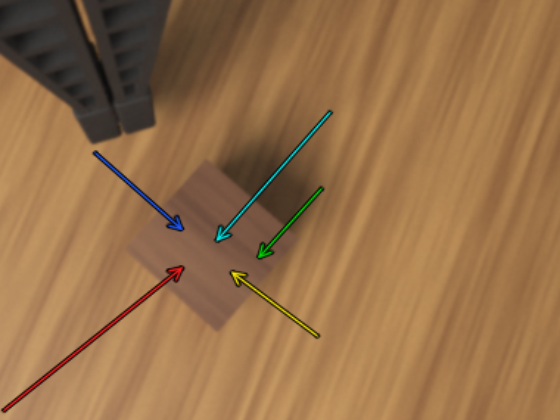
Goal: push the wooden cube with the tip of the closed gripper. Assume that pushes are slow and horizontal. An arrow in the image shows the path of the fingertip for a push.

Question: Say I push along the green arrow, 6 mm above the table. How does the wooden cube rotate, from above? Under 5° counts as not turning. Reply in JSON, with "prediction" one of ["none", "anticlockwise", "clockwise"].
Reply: {"prediction": "clockwise"}
